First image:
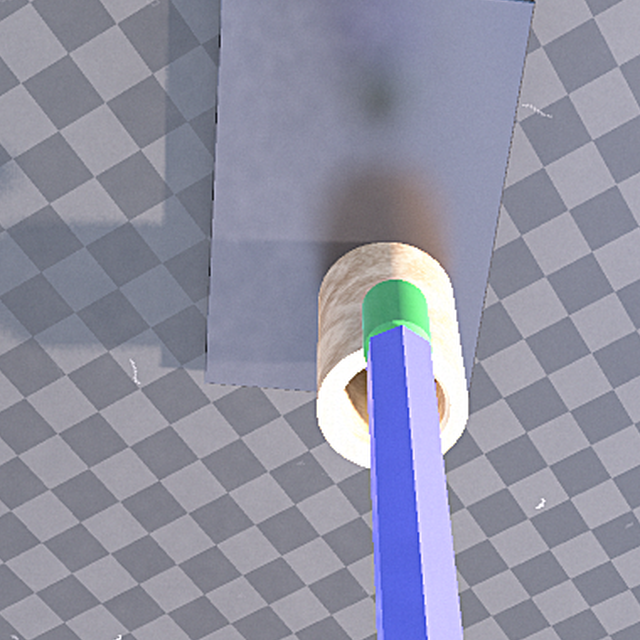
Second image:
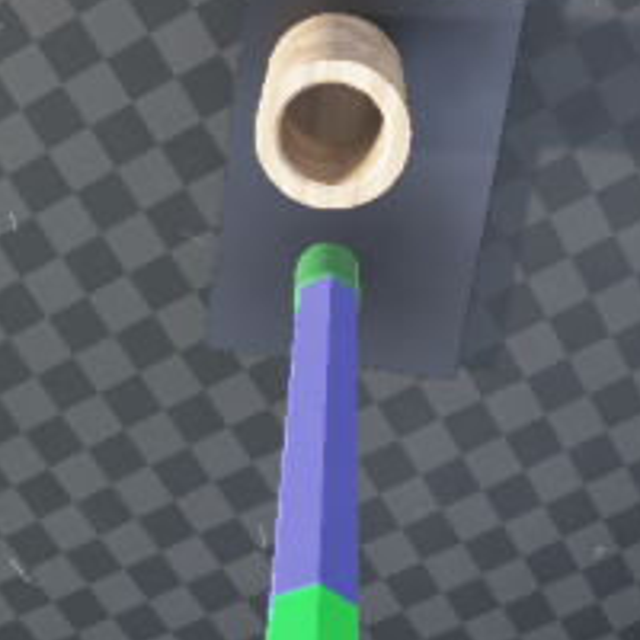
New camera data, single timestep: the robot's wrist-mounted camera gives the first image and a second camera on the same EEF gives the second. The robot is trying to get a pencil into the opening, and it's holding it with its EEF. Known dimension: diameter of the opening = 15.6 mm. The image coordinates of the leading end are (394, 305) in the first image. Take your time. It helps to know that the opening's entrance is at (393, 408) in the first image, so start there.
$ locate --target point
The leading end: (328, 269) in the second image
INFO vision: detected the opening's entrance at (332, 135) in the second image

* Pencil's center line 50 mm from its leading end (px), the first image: (411, 529)
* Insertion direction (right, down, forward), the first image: [-0.08, -0.58, 0.81]
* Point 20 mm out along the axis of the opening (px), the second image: (330, 180)
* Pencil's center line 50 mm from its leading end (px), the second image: (320, 436)
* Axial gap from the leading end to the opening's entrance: 3.6 mm
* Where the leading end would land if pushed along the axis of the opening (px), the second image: (328, 260)
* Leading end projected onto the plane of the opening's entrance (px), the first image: (393, 292)

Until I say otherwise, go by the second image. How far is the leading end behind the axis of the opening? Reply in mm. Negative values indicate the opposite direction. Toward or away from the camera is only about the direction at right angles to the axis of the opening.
19.1
